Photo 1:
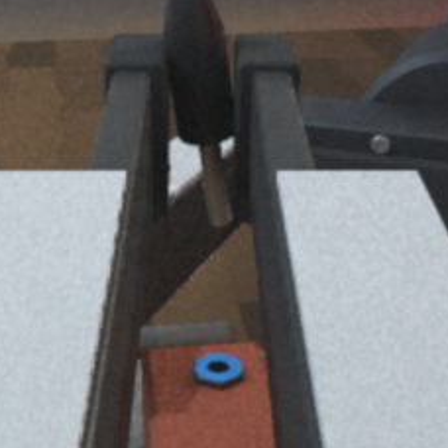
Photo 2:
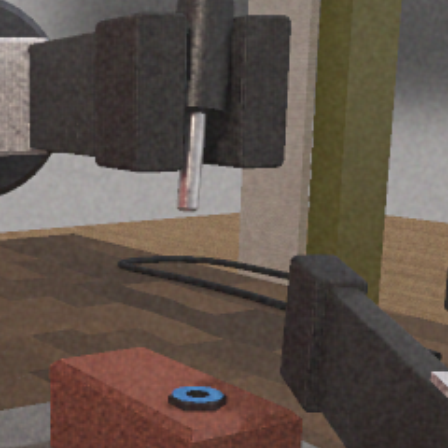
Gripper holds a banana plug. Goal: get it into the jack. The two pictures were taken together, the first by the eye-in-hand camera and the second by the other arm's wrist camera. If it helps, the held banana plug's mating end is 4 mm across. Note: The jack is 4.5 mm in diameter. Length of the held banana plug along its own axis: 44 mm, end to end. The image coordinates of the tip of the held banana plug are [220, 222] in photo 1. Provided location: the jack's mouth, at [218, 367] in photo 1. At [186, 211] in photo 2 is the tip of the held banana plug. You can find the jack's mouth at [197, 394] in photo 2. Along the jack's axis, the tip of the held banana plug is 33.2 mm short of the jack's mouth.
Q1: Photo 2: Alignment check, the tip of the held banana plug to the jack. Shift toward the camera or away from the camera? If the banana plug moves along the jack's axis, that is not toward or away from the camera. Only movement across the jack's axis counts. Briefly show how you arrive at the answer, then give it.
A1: Photo 2: tip at [186, 211], jack at [197, 394]
Photo 1: tip at [220, 222], jack at [218, 367]
Let g be the gap along the axis, d the offset away from photo 2's camera, and s the offset to the right in photo 2
s ≈ -2.9 mm
In photo 2 it looks 33.0 mm out along the axis: 0.95 g + 0.31 d = 33.0
In photo 1 it looks 24.9 mm out along the axis: 0.84 g - 0.48 d + 0.26 s = 24.9
Solving: g = 33.2 mm, d = 4.7 mm
So: Toward

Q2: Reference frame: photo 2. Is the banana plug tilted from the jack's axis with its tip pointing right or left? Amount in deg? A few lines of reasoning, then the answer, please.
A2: Tip at [186, 211]
30 mm back along its center line: [201, 43]
If it were straight, that would be at [191, 39]
The difference has a component of 10.5 px right
At about 5.75 px/mm, that's 10.5 / 5.75 = 1.8 mm
Its tail end leans asin(1.8 / 30) = 3° that way, so its tip points left
So: Left, 3 deg

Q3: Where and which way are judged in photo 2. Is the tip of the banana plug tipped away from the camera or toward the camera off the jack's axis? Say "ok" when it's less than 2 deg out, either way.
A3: Toward

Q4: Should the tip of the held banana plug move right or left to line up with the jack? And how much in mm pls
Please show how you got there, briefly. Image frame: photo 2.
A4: Tip at [186, 211], jack at [197, 394]
Gap along the axis ≈ 33.2 mm
Pushed straight in, it lands at [182, 385]
Its miss has a component of 15.5 px left
Scale that way ≈ 5.41 px/mm
Offset = 15.5 / 5.41 = 2.9 mm
So: Right, 2.9 mm
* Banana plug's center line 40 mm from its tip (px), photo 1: [190, 11]
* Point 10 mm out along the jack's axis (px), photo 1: [218, 321]
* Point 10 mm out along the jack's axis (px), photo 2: [199, 341]
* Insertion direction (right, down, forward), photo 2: [0.01, 0.97, 0.23]
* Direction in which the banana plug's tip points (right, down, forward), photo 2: [-0.08, 0.99, 0.09]
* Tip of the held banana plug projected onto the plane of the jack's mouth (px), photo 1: [219, 383]

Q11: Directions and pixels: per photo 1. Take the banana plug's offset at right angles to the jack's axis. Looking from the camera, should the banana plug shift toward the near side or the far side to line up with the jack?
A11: Far side

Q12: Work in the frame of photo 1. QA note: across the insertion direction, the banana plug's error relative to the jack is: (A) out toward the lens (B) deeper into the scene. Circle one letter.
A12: A
